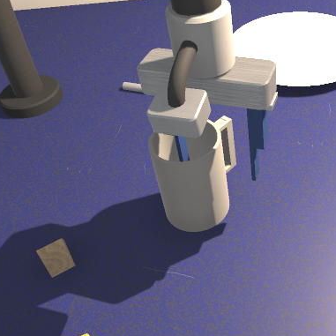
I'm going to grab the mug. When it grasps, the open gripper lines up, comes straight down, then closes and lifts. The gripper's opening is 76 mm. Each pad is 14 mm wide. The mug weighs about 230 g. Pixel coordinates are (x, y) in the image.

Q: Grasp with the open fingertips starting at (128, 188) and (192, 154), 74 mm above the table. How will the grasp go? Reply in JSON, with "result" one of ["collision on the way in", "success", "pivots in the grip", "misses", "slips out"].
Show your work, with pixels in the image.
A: Way in: clear.
The fingers overlap it by 31 mm from their tips.
Width at the pads: 5 mm
Once gripped, the pads press on it about 5° from head-on.
Weight: about 230 g
Center of mass: (196, 175), 41 mm horizontally from the middle of where it's gripped
The pads can hold that.
Answer: {"result": "success"}
